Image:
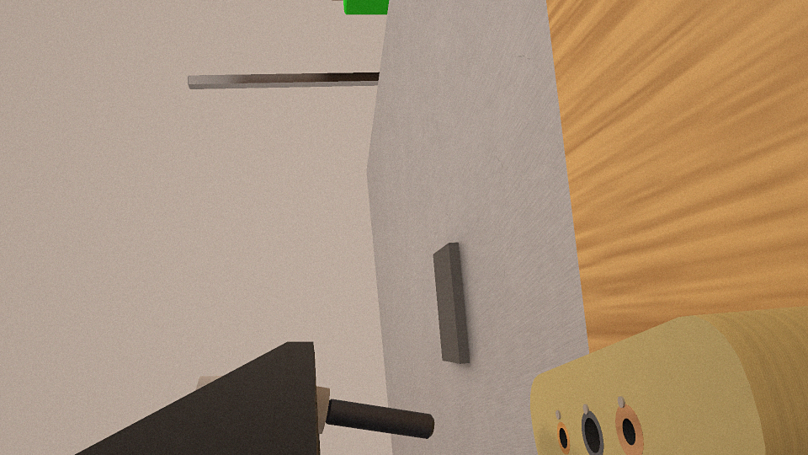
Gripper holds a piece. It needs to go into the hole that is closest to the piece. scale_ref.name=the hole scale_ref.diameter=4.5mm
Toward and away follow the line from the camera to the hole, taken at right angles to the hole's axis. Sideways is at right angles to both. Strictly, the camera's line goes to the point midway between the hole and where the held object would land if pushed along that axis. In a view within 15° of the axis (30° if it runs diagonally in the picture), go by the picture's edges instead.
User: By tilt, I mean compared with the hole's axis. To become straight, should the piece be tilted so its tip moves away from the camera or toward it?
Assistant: It should be tilted so its tip moves toward the camera.
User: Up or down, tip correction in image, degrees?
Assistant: Up 13°
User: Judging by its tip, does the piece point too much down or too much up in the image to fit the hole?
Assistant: down
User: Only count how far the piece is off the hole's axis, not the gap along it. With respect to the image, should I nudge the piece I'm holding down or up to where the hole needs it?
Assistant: down
